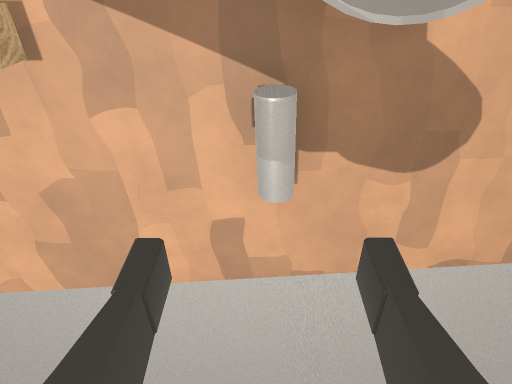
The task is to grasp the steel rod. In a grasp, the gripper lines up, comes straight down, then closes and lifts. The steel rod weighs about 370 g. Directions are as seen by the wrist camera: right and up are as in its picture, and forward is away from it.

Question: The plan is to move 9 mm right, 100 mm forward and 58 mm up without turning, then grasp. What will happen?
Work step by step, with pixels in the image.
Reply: Open fingertips: [223, 136] and [324, 135]
Their height above the table: 34 mm
Way in: clear.
Between the pads: nothing. They close 6 mm short of it.
Answer: The fingers miss it, and close on air.
